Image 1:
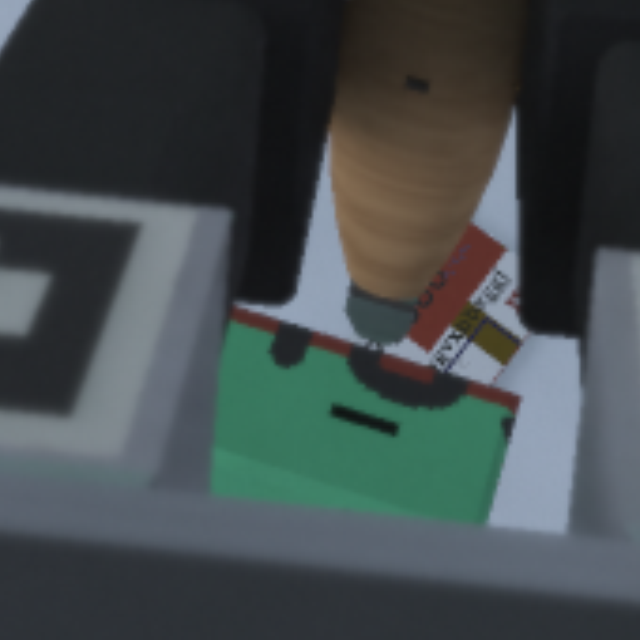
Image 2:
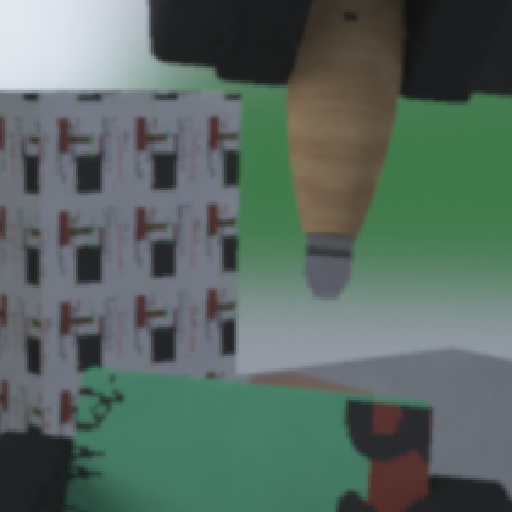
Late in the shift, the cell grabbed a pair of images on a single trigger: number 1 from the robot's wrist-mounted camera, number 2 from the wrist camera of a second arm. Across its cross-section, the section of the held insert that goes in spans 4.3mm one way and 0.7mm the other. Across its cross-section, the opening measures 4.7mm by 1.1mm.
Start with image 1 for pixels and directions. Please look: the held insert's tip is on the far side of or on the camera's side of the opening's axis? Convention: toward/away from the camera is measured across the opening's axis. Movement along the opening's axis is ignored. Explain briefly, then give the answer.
Image 1: leading end at (374, 339), opening at (364, 419)
Image 2: leading end at (325, 299), opening at (318, 406)
Let g be the gap along the axis, d the offset away from image 1's camera, and s the offset to the right in image 1
s ≈ -0.5 mm
In image 1 it looks 5.0 mm out along the axis: 0.61 g + 0.79 d = 5.0
In image 2 it looks 9.8 mm out along the axis: 0.97 g - 0.24 d - 0.03 s = 9.8
Solving: g = 9.8 mm, d = -1.2 mm
Answer: Camera's side

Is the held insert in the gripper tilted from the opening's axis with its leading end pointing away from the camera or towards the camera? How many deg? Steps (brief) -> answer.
Leading end at (374, 339)
20 mm back along its center line: (415, 125)
If it were straight, that would be at (419, 121)
The difference has a component of 5.6 px towards the camera
At about 12.16 px/mm, that's 5.6 / 12.16 = 0.5 mm
Its back end leans asin(0.5 / 20) = 1° that way, so its leading end points away from the camera
Answer: 1° away
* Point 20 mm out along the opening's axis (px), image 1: (407, 218)
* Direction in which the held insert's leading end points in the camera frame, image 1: [-0.11, 0.78, 0.61]
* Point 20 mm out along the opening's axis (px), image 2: (336, 201)
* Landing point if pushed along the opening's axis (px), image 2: (315, 402)
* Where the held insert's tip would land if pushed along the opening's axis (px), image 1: (354, 434)
